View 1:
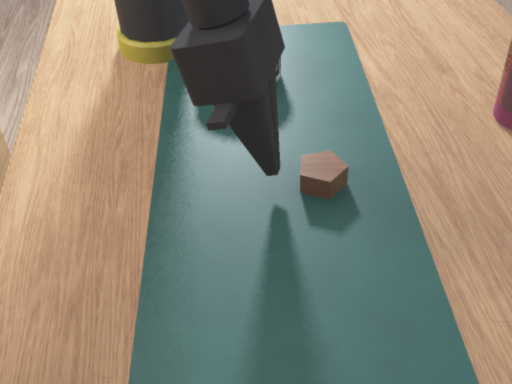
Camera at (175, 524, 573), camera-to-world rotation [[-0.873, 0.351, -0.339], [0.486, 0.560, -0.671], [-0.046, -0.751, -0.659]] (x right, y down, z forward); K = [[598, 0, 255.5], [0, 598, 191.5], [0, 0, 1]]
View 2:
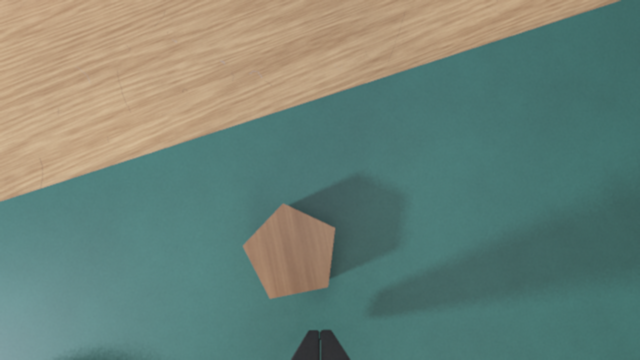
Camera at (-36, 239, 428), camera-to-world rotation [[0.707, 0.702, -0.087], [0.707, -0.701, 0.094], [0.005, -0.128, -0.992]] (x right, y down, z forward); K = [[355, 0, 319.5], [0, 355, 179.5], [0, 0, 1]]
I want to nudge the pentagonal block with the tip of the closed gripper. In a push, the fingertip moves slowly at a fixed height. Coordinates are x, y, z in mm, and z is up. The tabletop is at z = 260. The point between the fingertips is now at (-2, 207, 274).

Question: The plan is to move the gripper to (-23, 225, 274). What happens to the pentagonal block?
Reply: It slides, and turns counterclockwise by about 10° (seen from above).

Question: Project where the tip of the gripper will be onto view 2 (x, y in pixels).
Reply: (313, 271)

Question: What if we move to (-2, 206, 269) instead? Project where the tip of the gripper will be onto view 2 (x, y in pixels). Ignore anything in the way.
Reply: (318, 337)
